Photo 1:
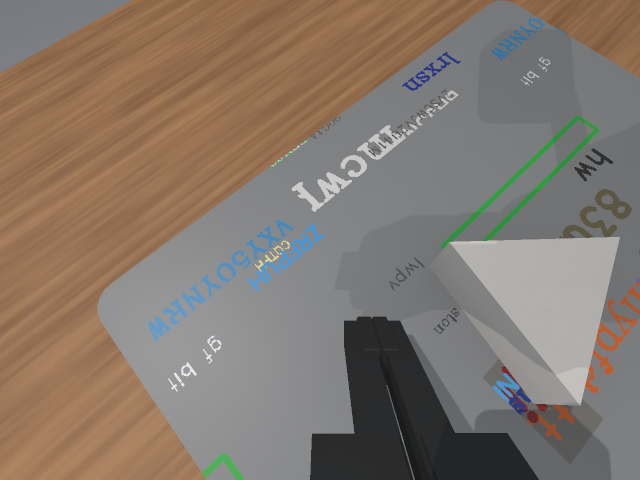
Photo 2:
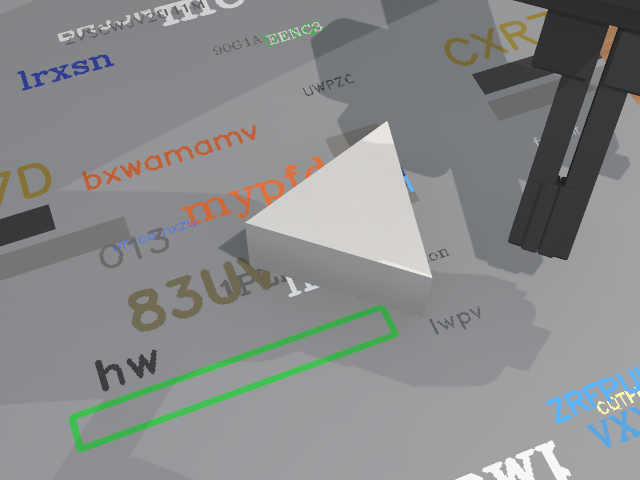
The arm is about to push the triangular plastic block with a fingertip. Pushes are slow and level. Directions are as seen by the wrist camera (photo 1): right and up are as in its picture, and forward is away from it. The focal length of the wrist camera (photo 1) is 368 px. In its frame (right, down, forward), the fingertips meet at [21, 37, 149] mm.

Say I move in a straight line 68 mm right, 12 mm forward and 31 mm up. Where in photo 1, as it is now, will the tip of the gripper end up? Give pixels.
[523, 252]

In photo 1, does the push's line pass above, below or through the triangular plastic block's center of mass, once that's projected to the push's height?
Above it

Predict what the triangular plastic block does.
It slides, and turns clockwise by about 45° (seen from above).
